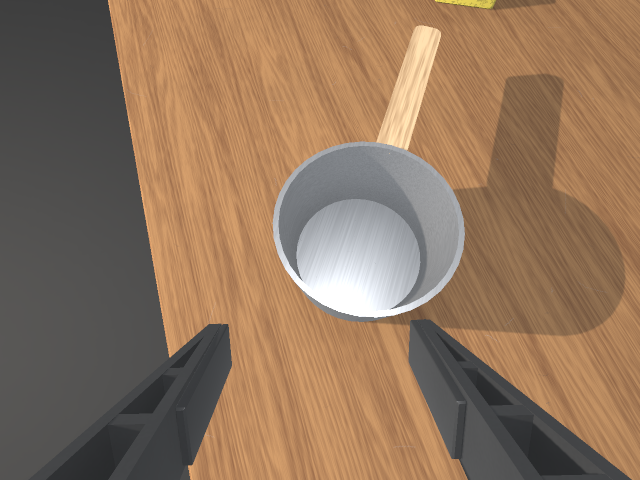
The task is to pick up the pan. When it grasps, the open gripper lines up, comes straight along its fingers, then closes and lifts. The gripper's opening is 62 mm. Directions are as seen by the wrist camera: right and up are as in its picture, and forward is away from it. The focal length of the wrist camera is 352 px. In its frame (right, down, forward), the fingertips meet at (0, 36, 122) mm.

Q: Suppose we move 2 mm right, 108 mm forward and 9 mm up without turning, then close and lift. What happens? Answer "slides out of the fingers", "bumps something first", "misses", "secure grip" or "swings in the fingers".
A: bumps something first
